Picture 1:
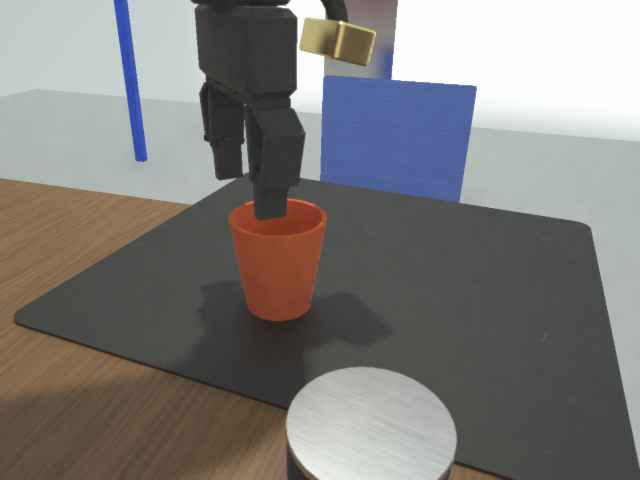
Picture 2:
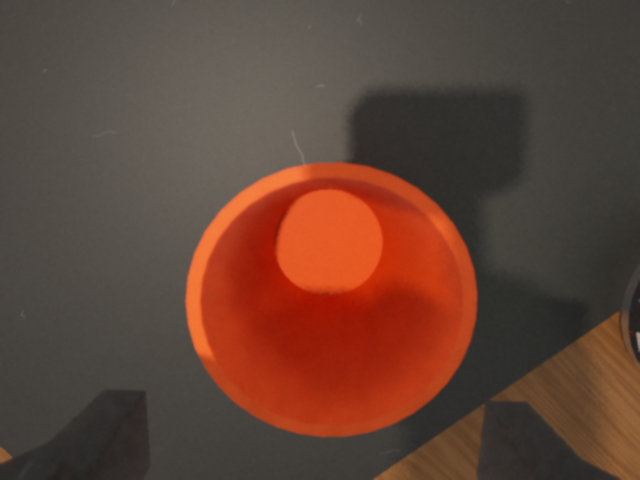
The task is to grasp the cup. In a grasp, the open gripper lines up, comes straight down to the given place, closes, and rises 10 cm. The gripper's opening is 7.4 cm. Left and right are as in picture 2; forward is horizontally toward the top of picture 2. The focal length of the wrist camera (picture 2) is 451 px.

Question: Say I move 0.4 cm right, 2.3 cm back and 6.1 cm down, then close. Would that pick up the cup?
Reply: No.

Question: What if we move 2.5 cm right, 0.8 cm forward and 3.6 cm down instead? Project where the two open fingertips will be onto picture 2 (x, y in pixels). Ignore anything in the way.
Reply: (275, 330) and (525, 337)

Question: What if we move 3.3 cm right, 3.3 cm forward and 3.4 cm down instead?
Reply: (302, 250) and (566, 257)
